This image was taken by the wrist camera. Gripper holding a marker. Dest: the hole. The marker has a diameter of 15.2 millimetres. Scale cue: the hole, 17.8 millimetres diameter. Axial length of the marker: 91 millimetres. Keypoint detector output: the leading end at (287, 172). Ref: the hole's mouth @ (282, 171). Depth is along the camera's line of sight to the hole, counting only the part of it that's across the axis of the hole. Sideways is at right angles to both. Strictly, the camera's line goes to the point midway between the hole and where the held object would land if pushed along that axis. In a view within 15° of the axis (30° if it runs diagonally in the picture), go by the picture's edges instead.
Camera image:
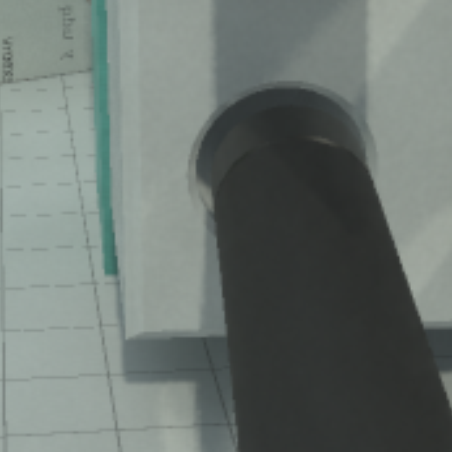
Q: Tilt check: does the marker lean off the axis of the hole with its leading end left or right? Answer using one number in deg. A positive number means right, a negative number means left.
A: 5
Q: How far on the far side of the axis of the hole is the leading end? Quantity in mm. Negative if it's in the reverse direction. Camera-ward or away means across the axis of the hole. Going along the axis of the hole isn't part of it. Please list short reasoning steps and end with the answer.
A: Leading end at (287, 172), hole at (282, 171)
Gap along the axis ≈ 5.4 mm
Pushed straight in, it lands at (278, 153)
Its miss has a component of 18.7 px closer to the camera
Scale that way ≈ 8.97 px/mm
Offset = 18.7 / 8.97 = 2.1 mm
=> -2.1
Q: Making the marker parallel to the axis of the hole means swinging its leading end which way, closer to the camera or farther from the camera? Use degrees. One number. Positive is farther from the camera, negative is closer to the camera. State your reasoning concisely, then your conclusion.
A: If it were straight, the marker would be seen about 23° from end-on
It's seen about 26° from end-on
Its back end leans 26 - 23 = 3° farther from the camera, so its leading end points closer to the camera
=> 3
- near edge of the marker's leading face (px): (262, 116)
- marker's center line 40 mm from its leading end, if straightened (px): (374, 371)
